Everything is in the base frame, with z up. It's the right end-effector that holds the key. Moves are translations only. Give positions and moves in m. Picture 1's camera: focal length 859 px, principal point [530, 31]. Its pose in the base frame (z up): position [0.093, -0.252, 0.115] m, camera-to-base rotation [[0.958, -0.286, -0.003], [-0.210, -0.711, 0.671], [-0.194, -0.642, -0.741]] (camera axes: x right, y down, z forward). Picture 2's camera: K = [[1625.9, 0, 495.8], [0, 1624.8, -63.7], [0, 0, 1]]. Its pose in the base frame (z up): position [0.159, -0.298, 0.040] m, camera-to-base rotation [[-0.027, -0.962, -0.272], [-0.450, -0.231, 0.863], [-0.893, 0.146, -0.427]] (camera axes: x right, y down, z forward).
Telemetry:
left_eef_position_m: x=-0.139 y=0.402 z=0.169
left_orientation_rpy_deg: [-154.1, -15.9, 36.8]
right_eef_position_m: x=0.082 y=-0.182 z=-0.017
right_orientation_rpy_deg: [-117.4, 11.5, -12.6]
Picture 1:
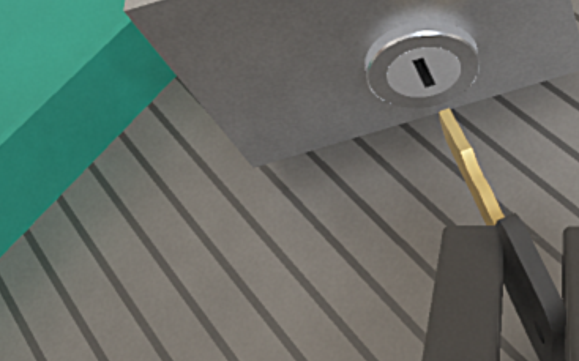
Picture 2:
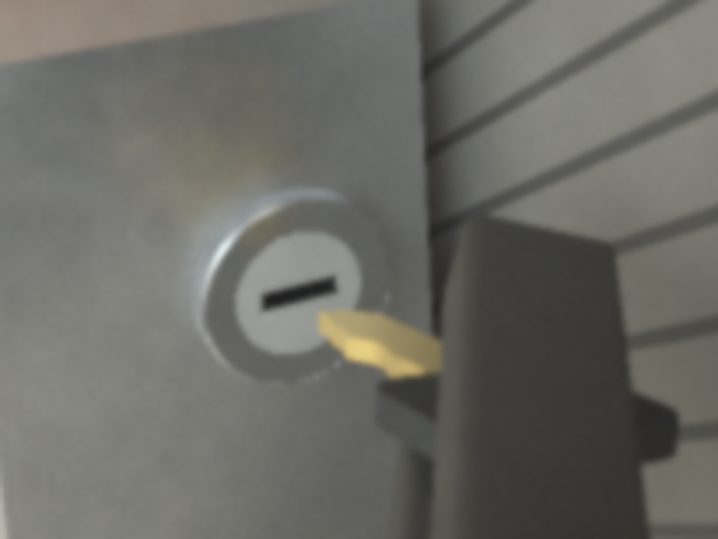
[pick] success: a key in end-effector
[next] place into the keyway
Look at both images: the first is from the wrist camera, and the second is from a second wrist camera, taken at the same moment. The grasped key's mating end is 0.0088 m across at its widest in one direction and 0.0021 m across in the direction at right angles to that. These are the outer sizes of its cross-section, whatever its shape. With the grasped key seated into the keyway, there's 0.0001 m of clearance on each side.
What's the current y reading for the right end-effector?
-0.182
